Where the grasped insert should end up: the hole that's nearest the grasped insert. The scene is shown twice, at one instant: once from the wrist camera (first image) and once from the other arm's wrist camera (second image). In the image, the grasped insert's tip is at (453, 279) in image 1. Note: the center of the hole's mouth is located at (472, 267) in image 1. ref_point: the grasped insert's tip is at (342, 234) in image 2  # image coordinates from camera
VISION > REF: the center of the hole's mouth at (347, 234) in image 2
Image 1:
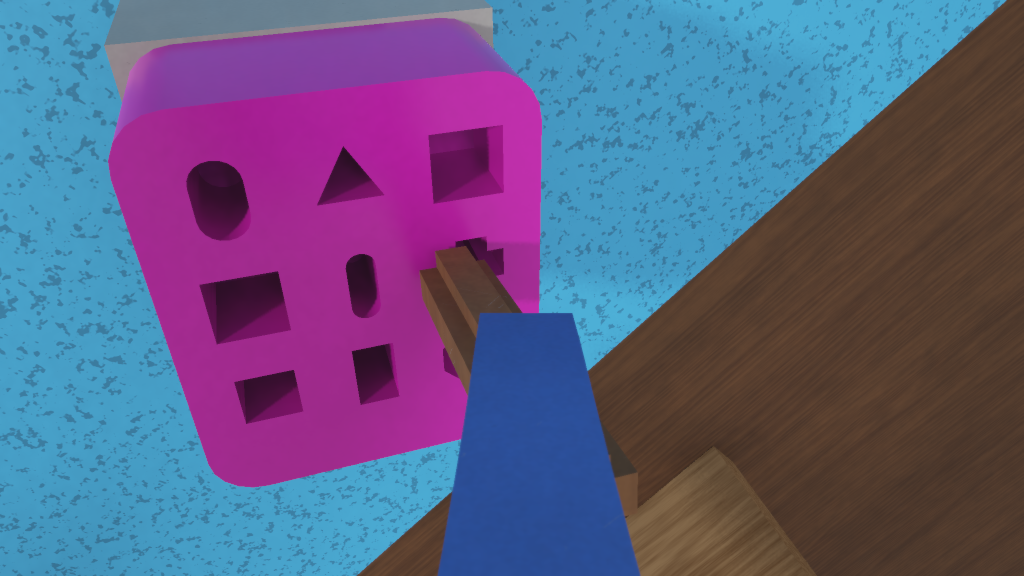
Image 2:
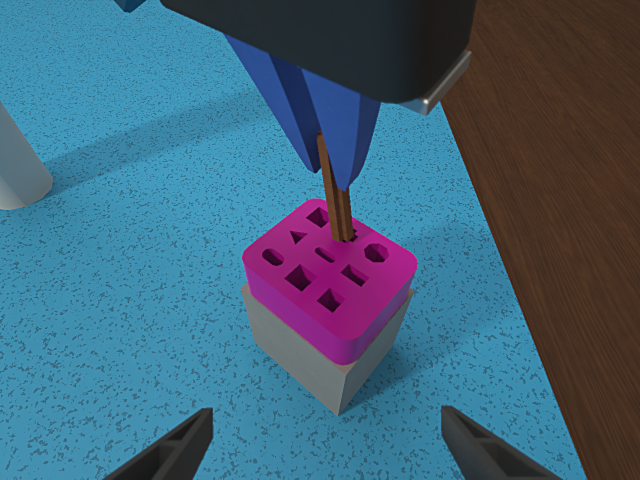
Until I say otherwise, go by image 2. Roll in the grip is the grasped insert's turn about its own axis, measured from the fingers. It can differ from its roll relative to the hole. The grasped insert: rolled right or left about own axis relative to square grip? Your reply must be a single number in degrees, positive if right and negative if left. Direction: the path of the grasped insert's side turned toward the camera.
0
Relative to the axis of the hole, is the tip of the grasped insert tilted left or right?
right
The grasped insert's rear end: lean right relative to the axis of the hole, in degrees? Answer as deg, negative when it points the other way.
-9
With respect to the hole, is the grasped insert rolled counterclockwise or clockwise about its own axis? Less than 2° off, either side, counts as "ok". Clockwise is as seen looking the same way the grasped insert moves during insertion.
ok
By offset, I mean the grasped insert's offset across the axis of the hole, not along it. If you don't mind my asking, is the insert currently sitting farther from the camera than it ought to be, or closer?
closer
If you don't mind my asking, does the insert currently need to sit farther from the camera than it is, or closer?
farther
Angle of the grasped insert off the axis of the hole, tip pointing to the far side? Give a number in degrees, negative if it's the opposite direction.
-5
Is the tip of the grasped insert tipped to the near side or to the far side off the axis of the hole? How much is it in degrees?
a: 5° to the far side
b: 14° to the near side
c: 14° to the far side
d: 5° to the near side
d
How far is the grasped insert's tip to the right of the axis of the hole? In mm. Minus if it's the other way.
-3.1
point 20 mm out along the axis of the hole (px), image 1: (500, 322)
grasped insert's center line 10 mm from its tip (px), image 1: (464, 298)
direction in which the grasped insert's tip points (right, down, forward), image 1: [-0.29, -0.39, 0.88]
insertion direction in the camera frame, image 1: [-0.31, -0.54, 0.78]
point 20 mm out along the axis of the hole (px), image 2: (349, 213)
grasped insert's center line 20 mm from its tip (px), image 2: (339, 210)
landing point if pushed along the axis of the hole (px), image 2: (342, 238)
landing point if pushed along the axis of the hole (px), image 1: (449, 269)
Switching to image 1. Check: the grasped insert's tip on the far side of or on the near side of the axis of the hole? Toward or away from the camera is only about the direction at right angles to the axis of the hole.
near side
